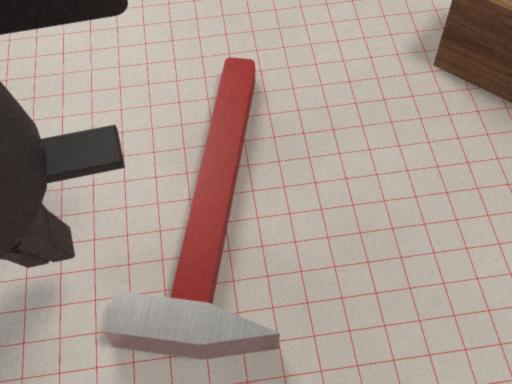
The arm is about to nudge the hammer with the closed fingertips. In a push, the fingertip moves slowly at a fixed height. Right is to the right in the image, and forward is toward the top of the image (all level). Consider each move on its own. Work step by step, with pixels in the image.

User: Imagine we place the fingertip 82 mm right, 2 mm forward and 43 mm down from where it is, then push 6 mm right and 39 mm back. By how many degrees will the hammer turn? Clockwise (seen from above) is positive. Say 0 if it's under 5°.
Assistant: Center of mass: (184, 307)
Path: (246, 284) to (258, 365)
Looking along the push, its line passes 30 mm left of the center of mass.
Pushing on the left turns it clockwise.
Answer: 29

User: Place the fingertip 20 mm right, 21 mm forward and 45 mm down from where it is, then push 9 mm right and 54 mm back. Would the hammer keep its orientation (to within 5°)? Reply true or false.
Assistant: Center of mass: (184, 307)
Path: (121, 251) to (129, 357)
Looking along the push, its line passes 27 mm right of the center of mass.
Pushing on the right turns it counterclockwise.
Answer: false
